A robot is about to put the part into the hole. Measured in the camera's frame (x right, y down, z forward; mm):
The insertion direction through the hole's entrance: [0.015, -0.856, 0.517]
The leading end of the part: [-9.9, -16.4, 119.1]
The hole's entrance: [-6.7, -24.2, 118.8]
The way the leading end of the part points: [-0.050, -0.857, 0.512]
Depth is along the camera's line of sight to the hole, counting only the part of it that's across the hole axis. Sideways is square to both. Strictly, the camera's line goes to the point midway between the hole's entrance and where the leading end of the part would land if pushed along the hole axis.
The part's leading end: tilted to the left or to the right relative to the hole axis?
Left

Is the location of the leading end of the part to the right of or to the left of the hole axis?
Left

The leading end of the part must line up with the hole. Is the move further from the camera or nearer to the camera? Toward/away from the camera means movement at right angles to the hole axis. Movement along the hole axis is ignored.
Nearer
